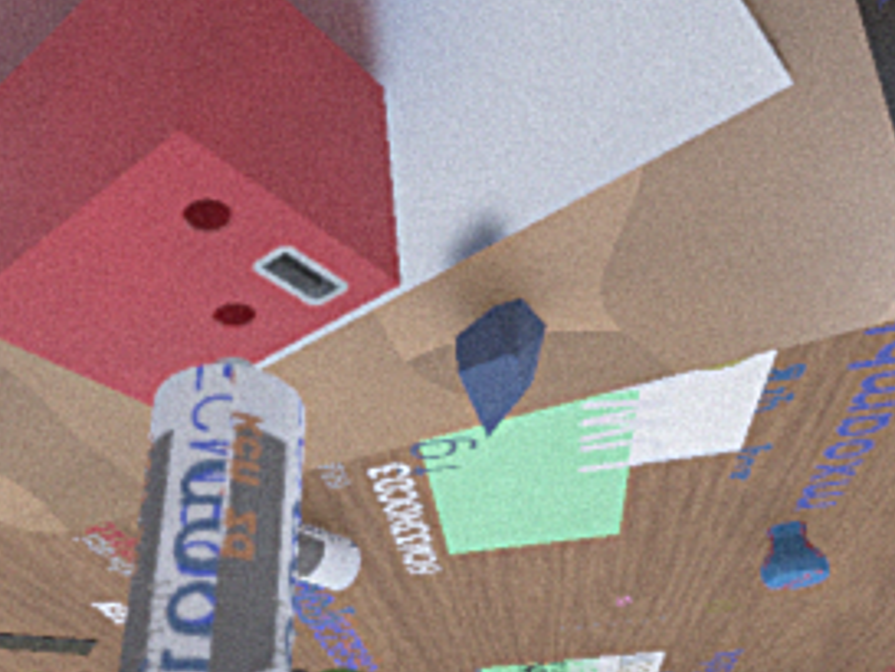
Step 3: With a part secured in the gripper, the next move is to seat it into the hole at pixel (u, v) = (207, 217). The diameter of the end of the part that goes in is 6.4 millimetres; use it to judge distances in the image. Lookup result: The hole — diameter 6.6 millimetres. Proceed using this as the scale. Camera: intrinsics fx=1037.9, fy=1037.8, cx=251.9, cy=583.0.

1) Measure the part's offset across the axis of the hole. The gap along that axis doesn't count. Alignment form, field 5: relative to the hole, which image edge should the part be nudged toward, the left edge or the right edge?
Left edge
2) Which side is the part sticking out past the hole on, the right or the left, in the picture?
right
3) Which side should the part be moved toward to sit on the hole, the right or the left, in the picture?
left
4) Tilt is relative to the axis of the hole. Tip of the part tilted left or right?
Right
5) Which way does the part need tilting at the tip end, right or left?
Left
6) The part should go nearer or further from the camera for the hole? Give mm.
Further, 6.3 mm.
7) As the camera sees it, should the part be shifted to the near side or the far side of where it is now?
the far side
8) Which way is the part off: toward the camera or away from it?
Toward the camera, 6.3 mm.
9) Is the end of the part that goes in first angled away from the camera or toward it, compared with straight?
away
